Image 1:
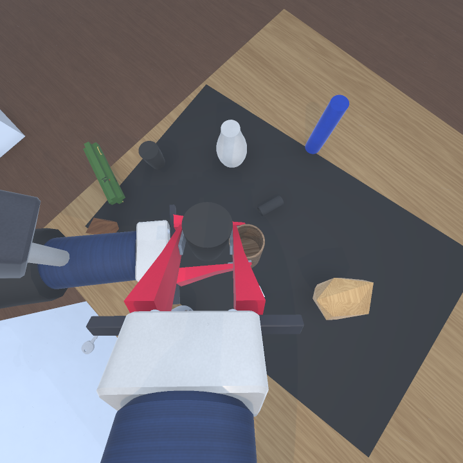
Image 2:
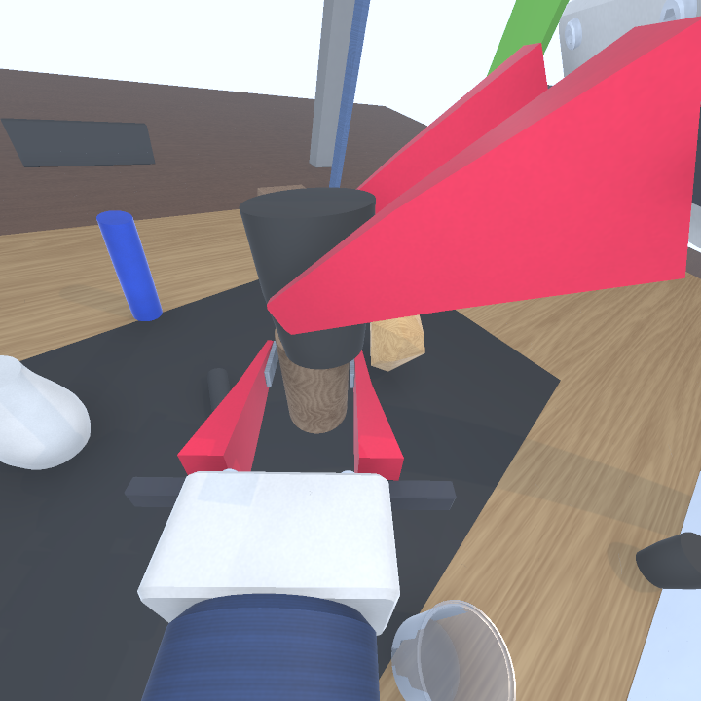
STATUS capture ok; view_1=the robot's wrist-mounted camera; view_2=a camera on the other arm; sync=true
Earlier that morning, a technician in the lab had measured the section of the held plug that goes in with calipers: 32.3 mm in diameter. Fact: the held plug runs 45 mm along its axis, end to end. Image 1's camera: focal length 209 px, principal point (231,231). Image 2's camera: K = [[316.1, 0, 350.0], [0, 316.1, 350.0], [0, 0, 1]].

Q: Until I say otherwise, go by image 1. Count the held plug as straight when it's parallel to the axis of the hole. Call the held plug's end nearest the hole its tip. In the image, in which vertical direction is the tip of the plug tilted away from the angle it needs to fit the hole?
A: Down
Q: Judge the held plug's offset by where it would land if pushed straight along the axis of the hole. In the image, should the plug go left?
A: No
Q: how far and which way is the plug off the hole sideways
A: 34.7 mm left
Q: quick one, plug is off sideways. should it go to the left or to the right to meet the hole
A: to the right
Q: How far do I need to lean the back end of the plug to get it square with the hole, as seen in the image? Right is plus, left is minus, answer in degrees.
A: -9.1°
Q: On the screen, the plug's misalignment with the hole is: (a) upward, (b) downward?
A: (b) downward
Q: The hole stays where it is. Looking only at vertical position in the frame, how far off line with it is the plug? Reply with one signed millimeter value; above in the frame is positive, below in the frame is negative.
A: -12.7 mm
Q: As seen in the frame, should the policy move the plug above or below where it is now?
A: Above
